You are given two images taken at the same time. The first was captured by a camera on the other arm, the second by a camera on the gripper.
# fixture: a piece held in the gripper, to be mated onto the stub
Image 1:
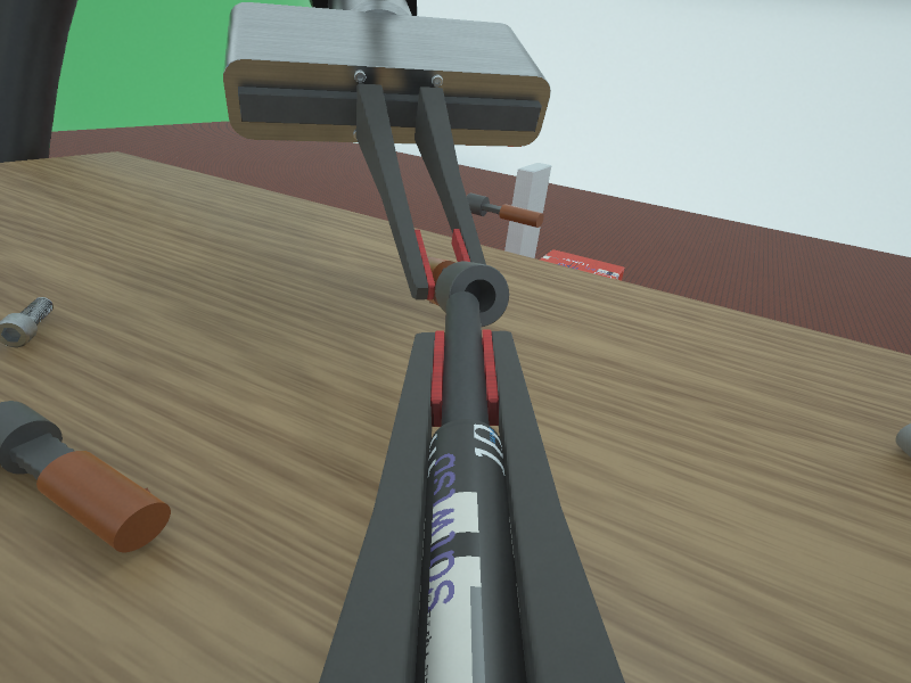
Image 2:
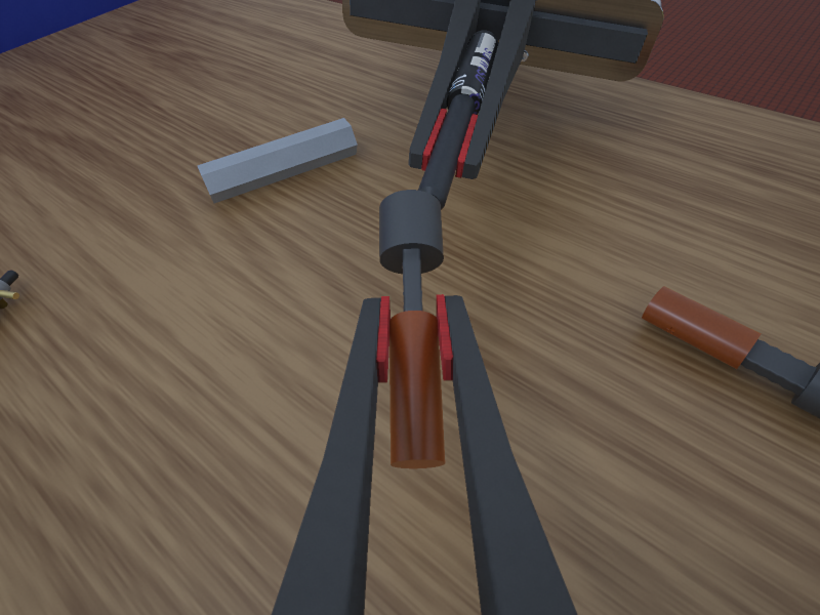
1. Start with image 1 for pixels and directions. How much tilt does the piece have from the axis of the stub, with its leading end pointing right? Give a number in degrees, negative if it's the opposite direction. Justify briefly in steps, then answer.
Leading end at (479, 296)
50 mm back along its center line: (437, 281)
If it were straight, that would be at (474, 237)
The difference has a component of 39.4 px left
At about 2.86 px/mm, that's 39.4 / 2.86 = 13.8 mm
Its back end leans asin(13.8 / 50) = 16° that way, so its leading end points right
Answer: 16
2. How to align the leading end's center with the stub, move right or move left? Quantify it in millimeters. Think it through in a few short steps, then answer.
Leading end at (479, 296), stub at (462, 304)
Gap along the axis ≈ 4.4 mm
Pushed straight on, it lands at (480, 303)
Its miss has a component of 17.9 px right
Scale that way ≈ 3.79 px/mm
Offset = 17.9 / 3.79 = 4.7 mm
Answer: 4.7 mm left
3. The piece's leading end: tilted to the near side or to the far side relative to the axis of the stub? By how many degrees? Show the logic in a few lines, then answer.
Leading end at (479, 296)
50 mm back along its center line: (437, 281)
If it were straight, that would be at (474, 237)
The difference has a component of 37.8 px to the far side
At about 2.71 px/mm, that's 37.8 / 2.71 = 13.9 mm
Its back end leans asin(13.9 / 50) = 16° that way, so its leading end points to the near side
Answer: 16 deg to the near side
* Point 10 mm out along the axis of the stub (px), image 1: (462, 289)
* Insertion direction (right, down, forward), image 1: [0.00, 0.49, -0.87]
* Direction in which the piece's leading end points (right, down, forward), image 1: [0.25, 0.19, -0.95]
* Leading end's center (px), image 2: (410, 207)
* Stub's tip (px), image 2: (429, 202)
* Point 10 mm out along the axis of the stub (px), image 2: (422, 224)
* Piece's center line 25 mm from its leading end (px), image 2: (412, 287)
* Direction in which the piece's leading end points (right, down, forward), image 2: [-0.03, -0.92, 0.40]
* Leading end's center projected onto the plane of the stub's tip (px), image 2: (413, 198)
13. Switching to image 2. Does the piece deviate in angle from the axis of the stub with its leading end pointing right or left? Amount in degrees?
18 deg left
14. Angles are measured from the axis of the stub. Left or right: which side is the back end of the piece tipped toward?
Right
